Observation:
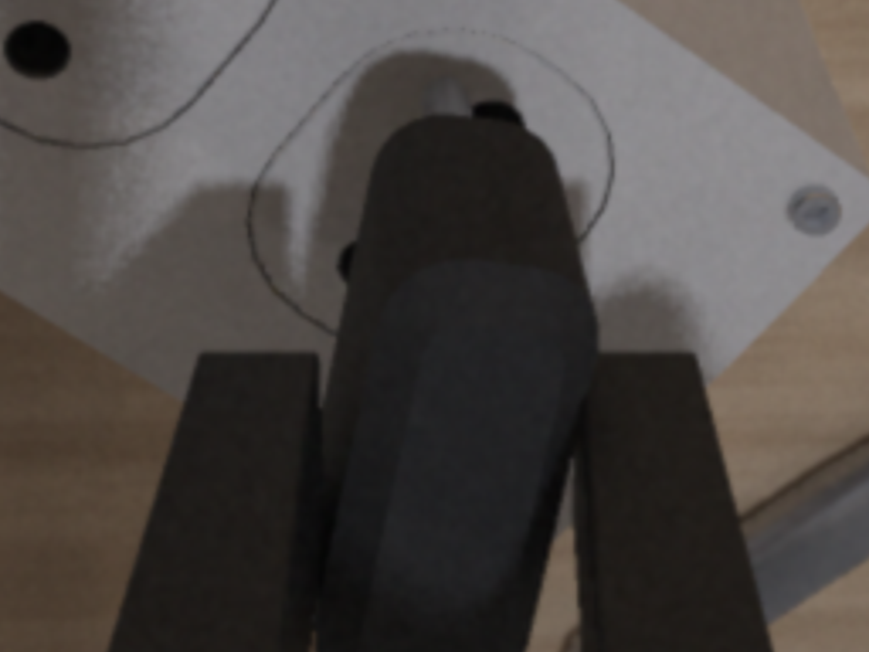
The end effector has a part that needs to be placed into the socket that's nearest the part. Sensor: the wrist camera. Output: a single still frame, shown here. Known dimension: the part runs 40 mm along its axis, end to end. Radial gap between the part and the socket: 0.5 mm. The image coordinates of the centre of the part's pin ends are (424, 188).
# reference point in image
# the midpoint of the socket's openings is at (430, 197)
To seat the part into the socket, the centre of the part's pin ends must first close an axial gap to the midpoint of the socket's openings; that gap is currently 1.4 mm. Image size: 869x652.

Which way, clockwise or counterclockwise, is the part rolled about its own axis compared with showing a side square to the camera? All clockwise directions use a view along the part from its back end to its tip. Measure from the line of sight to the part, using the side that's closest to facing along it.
Clockwise

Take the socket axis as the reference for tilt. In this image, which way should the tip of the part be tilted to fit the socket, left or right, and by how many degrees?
Right, 4 degrees

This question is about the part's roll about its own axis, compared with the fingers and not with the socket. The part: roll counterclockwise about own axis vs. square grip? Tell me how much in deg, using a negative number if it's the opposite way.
-12

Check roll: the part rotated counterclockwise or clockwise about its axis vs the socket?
Counterclockwise

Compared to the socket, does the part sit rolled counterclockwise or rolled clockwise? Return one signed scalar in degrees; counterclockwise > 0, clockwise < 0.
27

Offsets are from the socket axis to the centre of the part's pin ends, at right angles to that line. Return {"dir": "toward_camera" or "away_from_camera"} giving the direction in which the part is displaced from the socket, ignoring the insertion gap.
{"dir": "toward_camera"}

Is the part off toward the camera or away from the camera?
toward the camera

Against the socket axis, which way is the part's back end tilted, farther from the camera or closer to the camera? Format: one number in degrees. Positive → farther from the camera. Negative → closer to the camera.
-6

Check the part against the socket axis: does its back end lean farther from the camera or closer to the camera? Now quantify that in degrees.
6° closer
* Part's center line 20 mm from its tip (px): (438, 329)
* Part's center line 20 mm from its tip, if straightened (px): (420, 350)
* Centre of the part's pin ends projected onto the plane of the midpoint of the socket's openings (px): (424, 179)
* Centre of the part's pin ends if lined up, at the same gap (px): (429, 207)
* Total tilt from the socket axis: 7°
